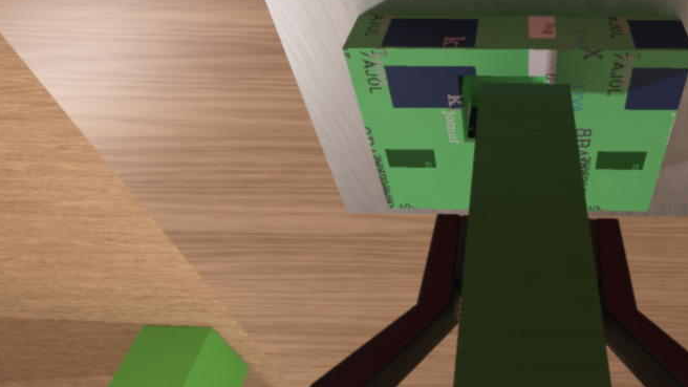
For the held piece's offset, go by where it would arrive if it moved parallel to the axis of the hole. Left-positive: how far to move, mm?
6.3 mm
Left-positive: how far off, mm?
-6.3 mm
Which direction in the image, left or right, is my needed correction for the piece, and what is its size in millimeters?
Left, 6.3 mm
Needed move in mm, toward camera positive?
-10.4 mm
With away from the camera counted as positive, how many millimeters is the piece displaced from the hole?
-10.4 mm
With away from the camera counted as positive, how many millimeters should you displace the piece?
10.4 mm
